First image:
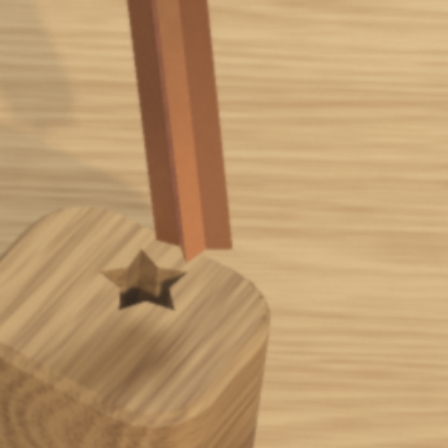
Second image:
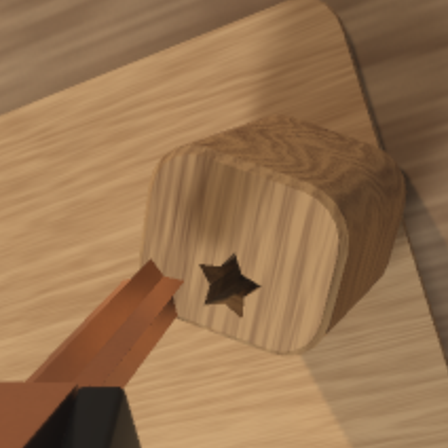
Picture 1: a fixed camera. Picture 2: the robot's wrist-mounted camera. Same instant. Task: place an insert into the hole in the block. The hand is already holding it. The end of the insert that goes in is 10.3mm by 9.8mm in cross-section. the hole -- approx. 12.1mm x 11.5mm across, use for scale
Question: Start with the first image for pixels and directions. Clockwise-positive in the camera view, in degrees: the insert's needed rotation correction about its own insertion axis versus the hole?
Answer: 16.1°
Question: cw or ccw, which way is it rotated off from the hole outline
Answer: ccw
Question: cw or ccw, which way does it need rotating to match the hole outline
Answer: cw
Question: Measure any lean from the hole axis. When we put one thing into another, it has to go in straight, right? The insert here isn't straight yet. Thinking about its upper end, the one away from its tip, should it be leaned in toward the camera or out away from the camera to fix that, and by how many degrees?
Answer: In toward the camera, 4.5 degrees.
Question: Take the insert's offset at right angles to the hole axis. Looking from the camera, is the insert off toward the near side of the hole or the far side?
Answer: Near side
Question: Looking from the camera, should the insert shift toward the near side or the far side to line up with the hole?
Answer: Far side
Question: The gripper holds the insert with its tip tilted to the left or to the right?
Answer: The tip is tilted to the right.
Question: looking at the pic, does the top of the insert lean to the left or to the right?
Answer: left
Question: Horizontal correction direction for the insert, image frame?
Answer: left
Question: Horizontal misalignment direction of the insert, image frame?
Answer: right
